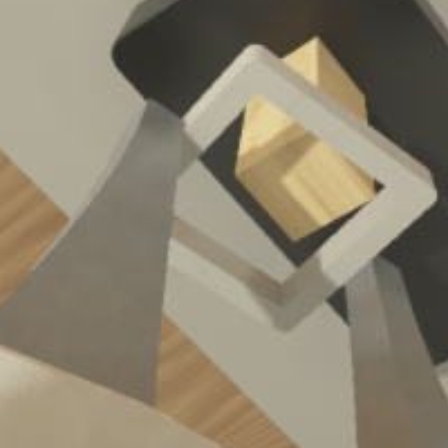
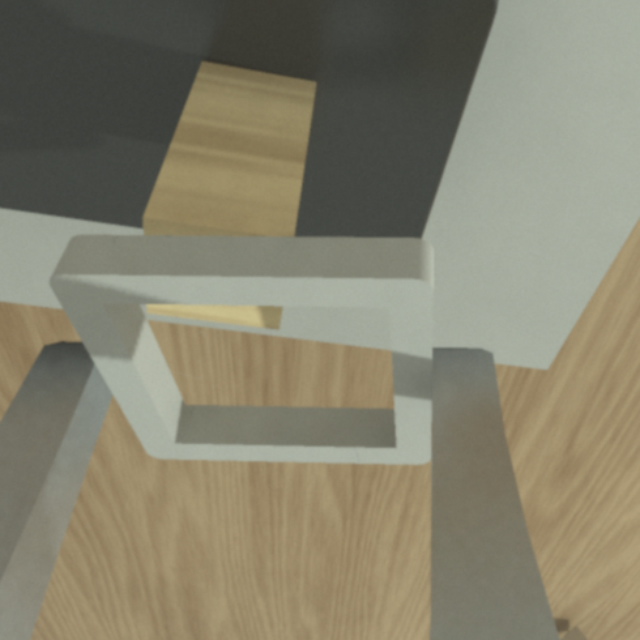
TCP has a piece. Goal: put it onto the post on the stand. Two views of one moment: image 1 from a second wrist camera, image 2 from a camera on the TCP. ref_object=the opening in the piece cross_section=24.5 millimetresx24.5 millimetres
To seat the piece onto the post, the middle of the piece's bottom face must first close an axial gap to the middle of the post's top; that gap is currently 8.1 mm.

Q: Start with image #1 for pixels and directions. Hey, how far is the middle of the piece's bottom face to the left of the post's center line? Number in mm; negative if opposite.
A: +5

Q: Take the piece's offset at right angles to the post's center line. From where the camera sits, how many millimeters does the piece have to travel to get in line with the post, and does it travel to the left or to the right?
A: 5 mm, to the right

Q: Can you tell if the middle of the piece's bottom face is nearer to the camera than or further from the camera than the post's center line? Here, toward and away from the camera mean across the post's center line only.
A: Nearer

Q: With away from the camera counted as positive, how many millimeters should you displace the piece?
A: 5 mm

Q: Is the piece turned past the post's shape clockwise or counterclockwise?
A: counterclockwise

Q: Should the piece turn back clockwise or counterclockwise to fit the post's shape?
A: clockwise

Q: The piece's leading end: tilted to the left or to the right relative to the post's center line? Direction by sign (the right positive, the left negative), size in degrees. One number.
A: -3
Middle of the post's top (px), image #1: [305, 186]
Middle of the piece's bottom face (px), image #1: [270, 186]
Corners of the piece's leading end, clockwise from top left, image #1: [253, 38], [435, 173], [284, 310], [108, 199]
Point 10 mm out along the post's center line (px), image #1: [303, 229]
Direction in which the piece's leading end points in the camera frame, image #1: [0.00, -0.41, 0.91]
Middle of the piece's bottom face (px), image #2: [275, 343]
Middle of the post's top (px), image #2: [216, 278]
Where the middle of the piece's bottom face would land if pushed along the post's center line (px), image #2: [284, 284]
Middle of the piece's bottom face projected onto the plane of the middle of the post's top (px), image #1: [273, 153]
